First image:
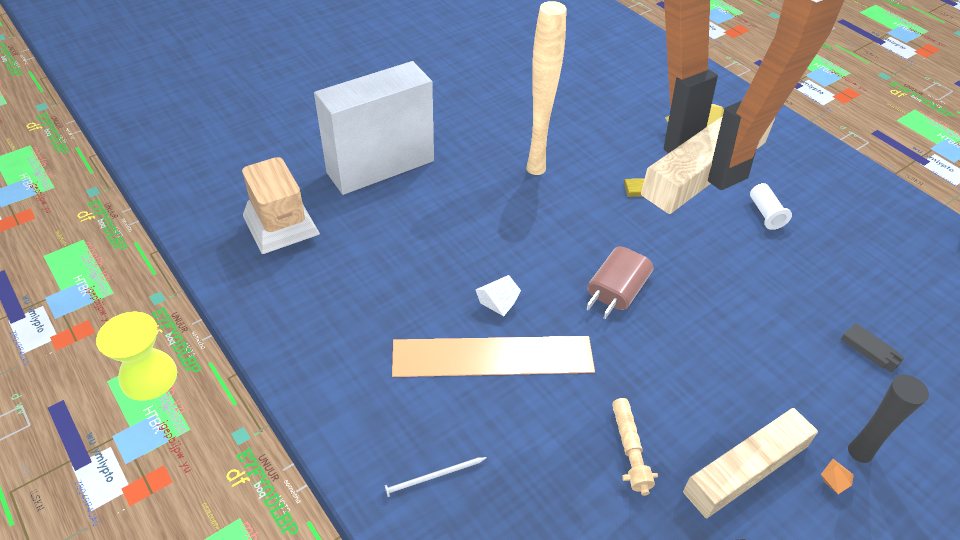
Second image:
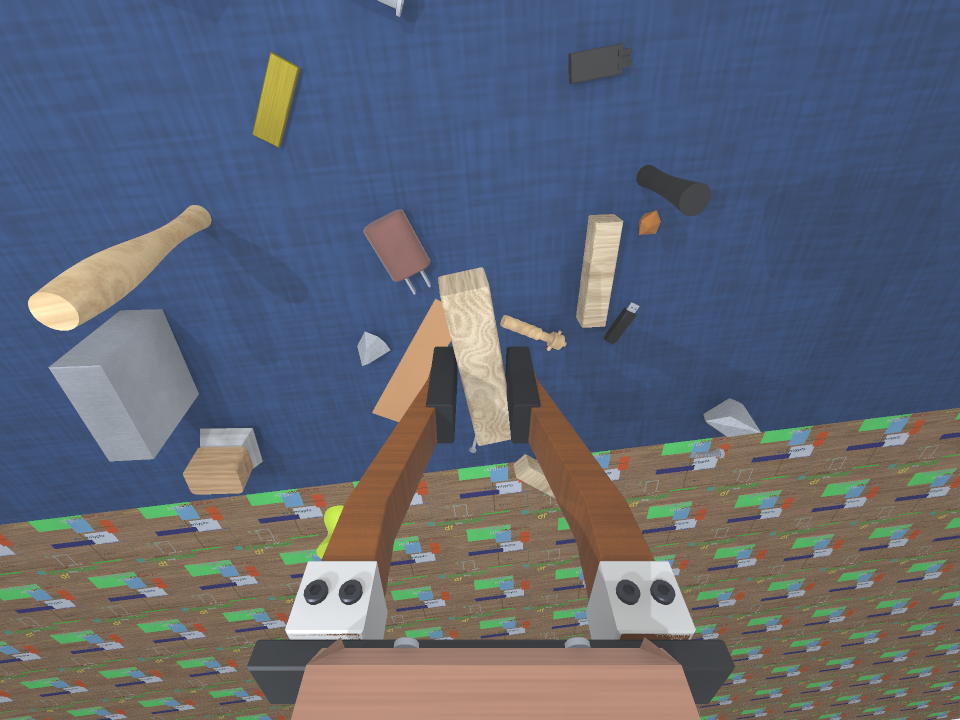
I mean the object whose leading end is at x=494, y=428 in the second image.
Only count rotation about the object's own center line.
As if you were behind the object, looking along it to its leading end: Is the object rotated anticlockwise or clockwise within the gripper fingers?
anticlockwise
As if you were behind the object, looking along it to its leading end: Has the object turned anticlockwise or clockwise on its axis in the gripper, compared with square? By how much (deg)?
6° anticlockwise
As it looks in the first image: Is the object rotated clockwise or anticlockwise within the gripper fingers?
clockwise
